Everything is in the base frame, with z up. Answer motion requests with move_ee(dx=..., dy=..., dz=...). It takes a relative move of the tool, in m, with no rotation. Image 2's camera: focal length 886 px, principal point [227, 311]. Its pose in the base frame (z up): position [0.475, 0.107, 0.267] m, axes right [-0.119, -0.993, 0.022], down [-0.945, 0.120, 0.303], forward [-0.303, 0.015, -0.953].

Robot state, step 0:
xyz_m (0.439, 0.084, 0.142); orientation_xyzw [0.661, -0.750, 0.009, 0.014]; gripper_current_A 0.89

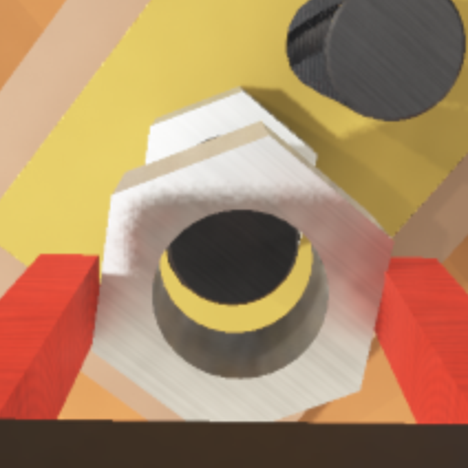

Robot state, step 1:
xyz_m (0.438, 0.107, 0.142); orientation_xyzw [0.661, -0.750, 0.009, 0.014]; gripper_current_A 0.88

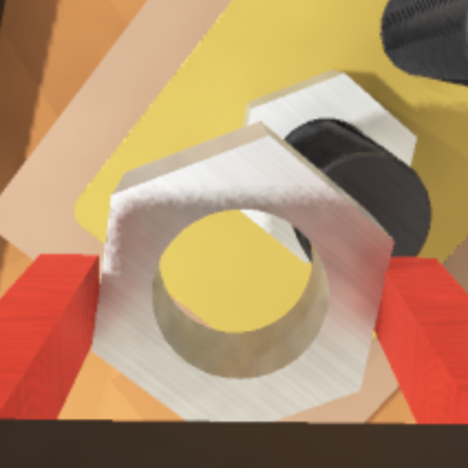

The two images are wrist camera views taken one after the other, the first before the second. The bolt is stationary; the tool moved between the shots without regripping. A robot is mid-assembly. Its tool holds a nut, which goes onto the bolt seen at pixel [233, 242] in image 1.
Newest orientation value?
[0.661, -0.750, 0.009, 0.014]
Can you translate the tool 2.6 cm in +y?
move_ee(dx=0.000, dy=0.026, dz=0.000)
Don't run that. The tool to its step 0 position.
move_ee(dx=0.001, dy=-0.023, dz=0.000)
